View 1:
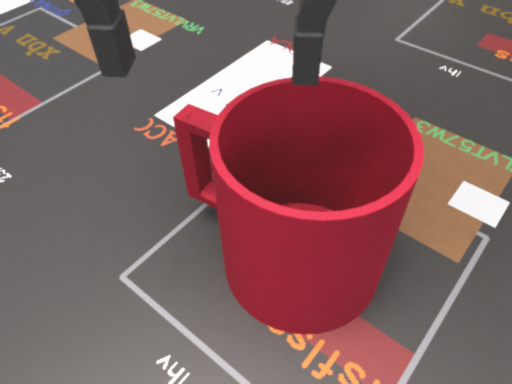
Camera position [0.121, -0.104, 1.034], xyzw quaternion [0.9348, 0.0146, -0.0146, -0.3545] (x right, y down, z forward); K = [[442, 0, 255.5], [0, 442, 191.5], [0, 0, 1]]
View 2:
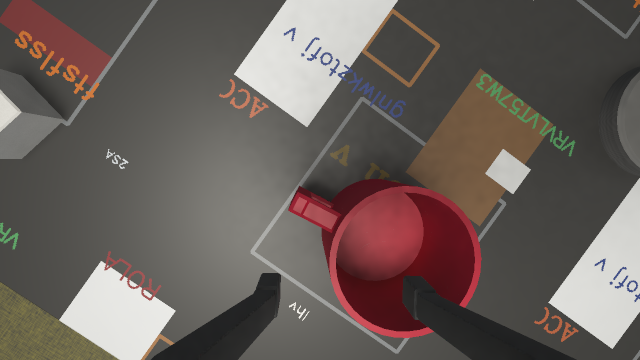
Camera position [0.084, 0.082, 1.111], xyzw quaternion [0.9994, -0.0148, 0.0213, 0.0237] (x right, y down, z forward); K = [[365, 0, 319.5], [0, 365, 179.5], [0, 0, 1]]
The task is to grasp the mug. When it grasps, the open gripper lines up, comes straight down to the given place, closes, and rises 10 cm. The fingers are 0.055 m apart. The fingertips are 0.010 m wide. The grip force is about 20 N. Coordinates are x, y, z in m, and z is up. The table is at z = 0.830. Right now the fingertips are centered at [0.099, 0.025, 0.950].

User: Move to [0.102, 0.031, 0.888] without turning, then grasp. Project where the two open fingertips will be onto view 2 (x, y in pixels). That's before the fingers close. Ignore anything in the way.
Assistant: [291, 243] and [379, 245]

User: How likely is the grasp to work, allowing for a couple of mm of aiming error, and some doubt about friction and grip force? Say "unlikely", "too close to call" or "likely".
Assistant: likely
